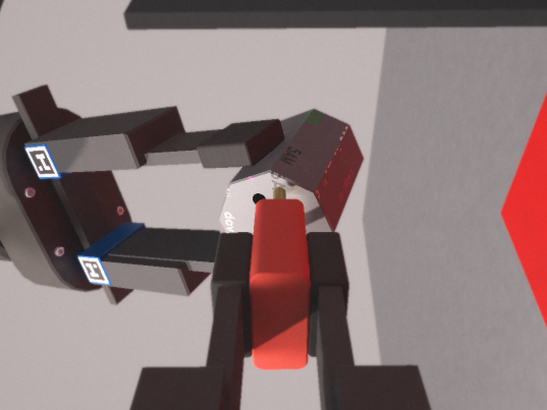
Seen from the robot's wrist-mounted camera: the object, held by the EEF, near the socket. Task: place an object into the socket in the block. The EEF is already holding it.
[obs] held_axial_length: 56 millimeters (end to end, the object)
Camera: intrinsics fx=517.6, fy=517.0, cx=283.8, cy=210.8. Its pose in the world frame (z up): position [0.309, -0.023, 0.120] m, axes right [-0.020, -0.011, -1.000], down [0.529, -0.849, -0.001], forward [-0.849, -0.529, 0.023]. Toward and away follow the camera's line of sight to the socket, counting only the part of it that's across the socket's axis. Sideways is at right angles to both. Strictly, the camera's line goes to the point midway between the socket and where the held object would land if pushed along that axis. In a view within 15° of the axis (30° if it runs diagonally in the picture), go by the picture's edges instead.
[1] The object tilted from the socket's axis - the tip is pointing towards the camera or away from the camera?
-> away
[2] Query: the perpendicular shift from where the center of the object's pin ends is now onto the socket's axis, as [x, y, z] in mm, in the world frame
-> [-2.3, -6.5, 8.0]
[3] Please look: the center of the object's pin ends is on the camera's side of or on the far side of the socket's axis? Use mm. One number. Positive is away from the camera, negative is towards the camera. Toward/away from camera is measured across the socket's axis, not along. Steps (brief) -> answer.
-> Tip at (279, 215), socket at (261, 222)
Gap along the axis ≈ 3.8 mm
Pushed straight in, it lands at (282, 210)
Its miss has a component of 21.0 px towards the camera
Scale that way ≈ 2.18 px/mm
Offset = 21.0 / 2.18 = 9.6 mm
Answer: -9.6
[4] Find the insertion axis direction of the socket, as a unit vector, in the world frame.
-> [-0.96, 0.00, -0.28]
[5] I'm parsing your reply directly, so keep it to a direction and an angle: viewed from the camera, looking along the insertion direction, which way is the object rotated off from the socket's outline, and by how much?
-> clockwise 3°
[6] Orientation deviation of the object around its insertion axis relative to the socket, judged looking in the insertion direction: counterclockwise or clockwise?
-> clockwise
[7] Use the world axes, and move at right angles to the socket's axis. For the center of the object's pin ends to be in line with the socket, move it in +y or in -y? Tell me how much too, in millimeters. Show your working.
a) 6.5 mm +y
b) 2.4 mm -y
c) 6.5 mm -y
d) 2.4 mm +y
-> Move right ≈ -4.4 mm, along [0.25, -0.46, -0.85]
Move away from the camera ≈ 9.6 mm, along [-0.13, -0.89, 0.44]
y: -4.4 × -0.46 + 9.6 × -0.89 = -6.5 mm
Answer: c
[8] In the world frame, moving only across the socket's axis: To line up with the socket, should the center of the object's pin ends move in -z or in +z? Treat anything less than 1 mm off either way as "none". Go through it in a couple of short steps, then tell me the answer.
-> Move right ≈ -4.4 mm, along [0.25, -0.46, -0.85]
Move away from the camera ≈ 9.6 mm, along [-0.13, -0.89, 0.44]
z: -4.4 × -0.85 + 9.6 × 0.44 = 8.0 mm
Answer: +z
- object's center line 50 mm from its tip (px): (280, 309)
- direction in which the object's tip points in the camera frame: [-0.01, -0.50, 0.87]
